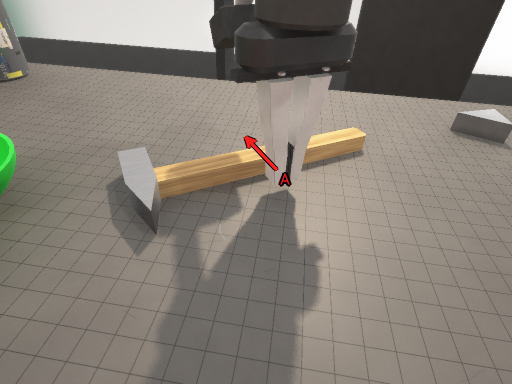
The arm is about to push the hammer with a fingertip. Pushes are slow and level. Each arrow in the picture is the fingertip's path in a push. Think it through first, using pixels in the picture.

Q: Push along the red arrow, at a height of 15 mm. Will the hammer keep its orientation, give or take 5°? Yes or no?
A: Center of mass: [161, 178]
Path: [275, 168] to [246, 138]
Looking along the push, its line passes 92 mm right of the center of mass.
Pushing on the right turns it counterclockwise.
Answer: No
